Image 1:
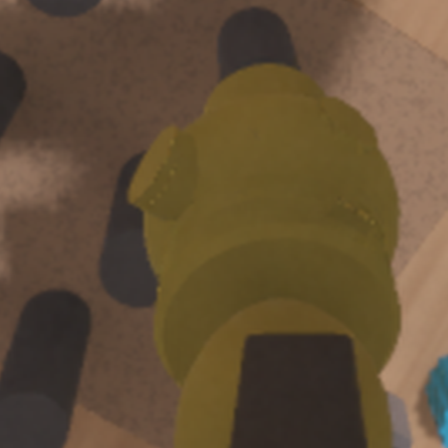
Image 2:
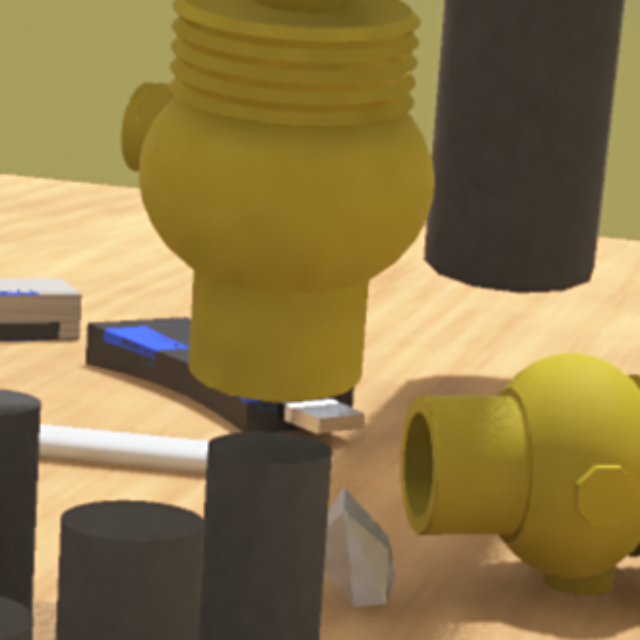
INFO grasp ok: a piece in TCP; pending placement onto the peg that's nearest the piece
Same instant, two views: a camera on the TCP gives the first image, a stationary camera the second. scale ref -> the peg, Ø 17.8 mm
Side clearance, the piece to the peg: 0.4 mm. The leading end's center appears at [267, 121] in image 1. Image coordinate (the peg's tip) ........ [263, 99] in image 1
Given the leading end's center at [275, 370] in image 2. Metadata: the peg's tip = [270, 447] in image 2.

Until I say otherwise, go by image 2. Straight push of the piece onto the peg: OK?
No. Tilt the piece's tail end 8.9° away from the viewer, pivoting on its leading end. Then push it straight on.
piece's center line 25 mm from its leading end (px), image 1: [272, 204]
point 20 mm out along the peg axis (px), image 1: [270, 141]
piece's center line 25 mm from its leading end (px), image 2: [285, 200]
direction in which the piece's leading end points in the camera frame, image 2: [-0.08, 0.93, 0.35]
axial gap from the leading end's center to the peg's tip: 11 mm
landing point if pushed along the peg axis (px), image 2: [270, 447]
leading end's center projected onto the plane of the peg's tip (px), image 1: [264, 99]
